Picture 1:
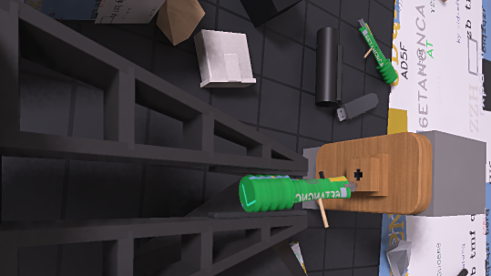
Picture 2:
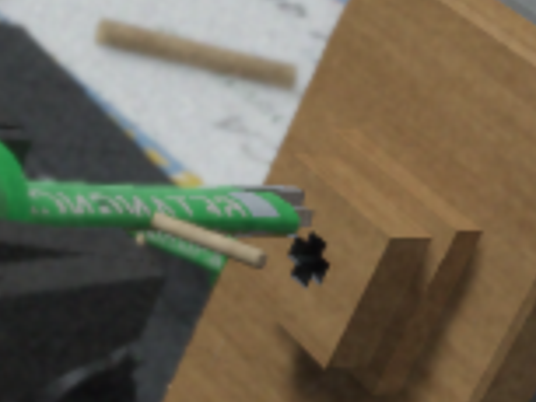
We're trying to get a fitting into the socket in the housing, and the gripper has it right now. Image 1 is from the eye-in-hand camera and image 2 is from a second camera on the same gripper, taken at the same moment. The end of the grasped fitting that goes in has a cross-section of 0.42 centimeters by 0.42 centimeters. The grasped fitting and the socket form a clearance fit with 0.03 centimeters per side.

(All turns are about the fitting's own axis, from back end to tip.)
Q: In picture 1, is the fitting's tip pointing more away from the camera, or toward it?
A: away
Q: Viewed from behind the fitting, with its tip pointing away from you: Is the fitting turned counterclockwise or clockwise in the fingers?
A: counterclockwise
